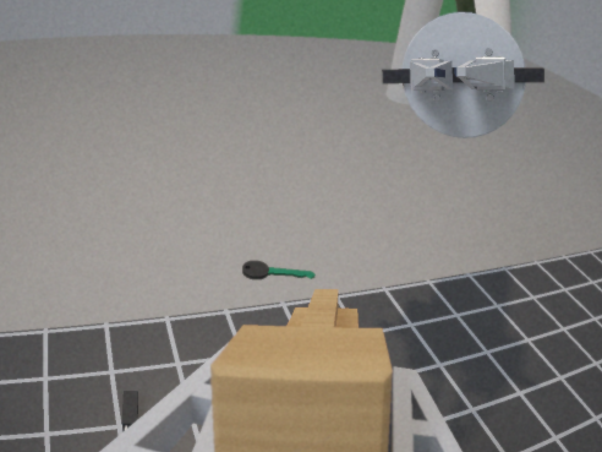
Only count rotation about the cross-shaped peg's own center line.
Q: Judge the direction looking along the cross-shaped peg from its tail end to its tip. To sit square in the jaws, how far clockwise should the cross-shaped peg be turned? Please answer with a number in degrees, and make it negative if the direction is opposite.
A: 8
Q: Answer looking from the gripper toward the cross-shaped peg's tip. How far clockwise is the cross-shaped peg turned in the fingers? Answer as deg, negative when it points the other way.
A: -8
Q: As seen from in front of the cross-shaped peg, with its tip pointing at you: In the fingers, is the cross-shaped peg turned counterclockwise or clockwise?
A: clockwise
